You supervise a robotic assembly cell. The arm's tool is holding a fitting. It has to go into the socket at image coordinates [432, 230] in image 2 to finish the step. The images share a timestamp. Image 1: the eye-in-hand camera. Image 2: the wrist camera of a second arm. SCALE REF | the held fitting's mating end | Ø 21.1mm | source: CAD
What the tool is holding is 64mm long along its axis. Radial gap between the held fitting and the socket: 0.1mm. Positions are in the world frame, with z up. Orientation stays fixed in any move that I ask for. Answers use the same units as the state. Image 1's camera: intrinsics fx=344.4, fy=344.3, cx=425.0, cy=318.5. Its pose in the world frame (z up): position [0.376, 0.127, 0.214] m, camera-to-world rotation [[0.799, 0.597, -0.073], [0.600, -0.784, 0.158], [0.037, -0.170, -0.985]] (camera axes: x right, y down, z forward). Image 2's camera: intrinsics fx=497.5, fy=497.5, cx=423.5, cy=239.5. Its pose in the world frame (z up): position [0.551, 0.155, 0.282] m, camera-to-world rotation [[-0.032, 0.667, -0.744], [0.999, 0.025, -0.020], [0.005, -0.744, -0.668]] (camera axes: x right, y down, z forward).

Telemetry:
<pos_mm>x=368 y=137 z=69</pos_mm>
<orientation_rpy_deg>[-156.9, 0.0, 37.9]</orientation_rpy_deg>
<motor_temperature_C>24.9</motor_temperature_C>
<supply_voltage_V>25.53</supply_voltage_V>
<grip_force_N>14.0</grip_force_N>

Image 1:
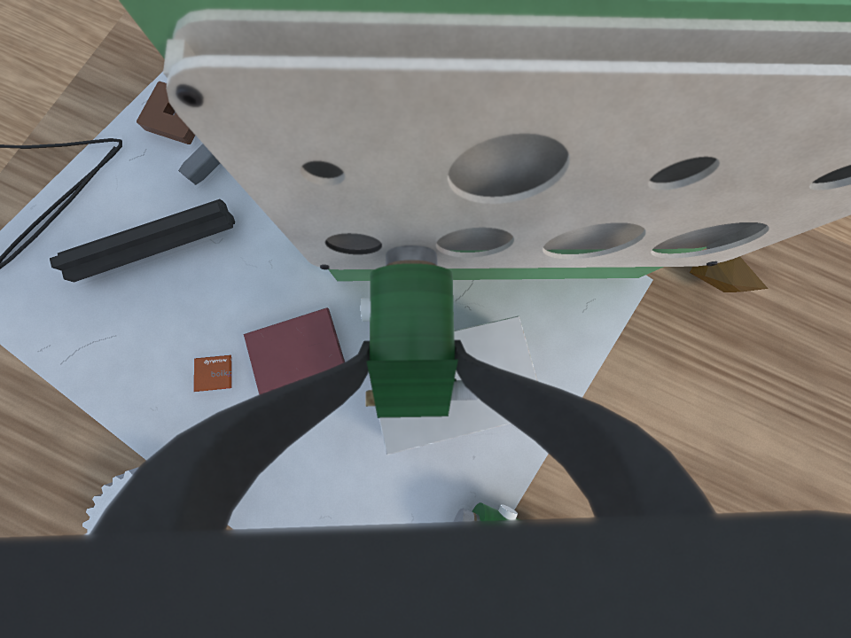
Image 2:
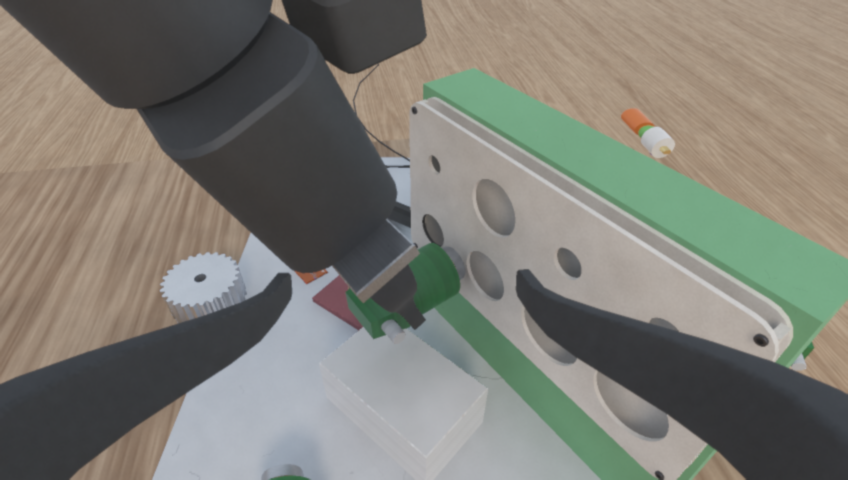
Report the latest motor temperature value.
24.9 C
